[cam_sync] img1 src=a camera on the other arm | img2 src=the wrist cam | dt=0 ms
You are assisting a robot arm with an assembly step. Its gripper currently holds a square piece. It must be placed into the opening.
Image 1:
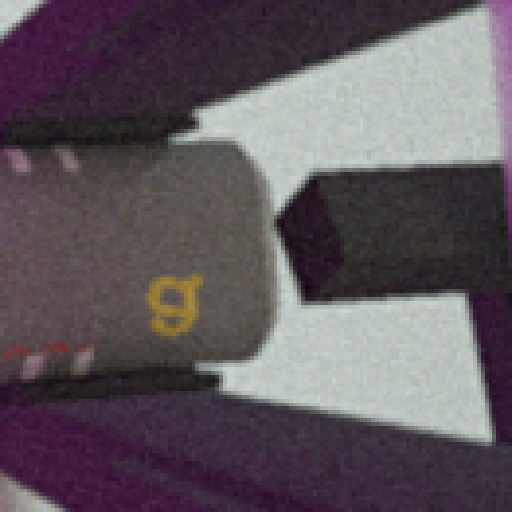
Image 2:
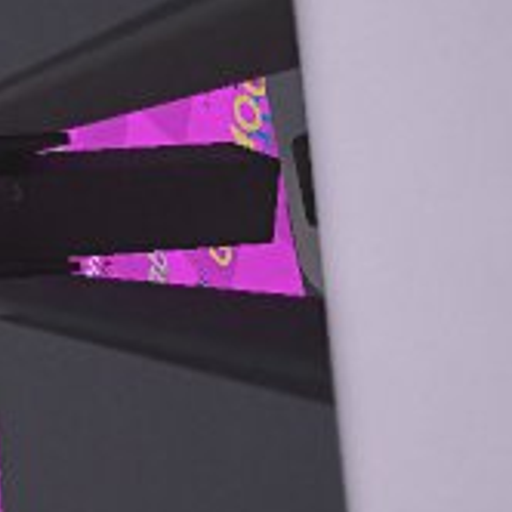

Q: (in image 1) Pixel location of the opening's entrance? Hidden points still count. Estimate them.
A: (211, 259)

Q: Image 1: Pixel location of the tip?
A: (308, 239)

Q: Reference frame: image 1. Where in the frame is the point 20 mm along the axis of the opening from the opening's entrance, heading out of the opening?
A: (389, 247)

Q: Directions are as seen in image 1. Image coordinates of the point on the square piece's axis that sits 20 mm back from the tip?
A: (482, 228)

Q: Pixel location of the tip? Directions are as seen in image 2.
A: (250, 191)

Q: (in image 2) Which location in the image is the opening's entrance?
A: (329, 173)

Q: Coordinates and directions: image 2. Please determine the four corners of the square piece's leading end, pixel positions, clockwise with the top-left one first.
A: (229, 140), (281, 159), (273, 245), (222, 219)

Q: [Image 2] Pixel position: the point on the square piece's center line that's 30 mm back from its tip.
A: (20, 205)

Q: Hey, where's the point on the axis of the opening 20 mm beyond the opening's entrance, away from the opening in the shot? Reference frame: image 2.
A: (180, 182)

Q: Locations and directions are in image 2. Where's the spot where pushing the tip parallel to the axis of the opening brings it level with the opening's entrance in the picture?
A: (324, 186)

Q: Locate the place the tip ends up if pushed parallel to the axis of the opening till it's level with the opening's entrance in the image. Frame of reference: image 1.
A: (216, 244)

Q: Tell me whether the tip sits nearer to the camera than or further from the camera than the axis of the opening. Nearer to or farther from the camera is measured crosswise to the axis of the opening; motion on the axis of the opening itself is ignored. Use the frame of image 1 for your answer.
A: nearer

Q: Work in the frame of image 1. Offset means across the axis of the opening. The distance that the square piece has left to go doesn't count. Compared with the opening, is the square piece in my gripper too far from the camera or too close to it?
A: It's too close to the camera.

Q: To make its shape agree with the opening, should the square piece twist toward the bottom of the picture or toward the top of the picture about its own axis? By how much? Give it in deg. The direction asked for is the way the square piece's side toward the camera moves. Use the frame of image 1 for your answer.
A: down, 26°

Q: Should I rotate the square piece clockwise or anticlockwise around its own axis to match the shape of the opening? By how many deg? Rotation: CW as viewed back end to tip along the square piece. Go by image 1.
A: anticlockwise, 26°

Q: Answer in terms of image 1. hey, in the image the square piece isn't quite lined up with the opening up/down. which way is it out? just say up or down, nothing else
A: up

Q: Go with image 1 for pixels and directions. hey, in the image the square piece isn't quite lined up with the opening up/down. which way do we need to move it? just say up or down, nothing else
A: down

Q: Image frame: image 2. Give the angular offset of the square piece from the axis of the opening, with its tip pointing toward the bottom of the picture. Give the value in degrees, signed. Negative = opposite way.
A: 0

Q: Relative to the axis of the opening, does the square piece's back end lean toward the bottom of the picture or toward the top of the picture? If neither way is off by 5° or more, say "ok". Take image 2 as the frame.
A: ok
